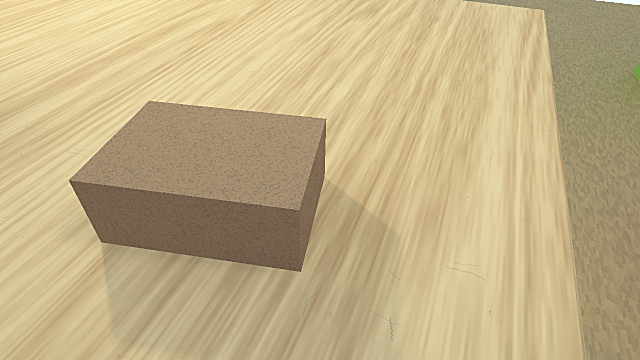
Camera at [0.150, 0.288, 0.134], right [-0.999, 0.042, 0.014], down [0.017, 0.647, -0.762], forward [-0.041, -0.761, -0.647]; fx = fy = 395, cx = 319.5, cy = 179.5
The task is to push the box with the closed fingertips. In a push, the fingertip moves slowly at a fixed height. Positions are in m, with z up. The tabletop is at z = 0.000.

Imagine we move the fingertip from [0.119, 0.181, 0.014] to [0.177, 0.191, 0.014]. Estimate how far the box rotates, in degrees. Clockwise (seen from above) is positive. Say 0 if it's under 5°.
33

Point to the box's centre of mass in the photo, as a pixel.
[217, 178]
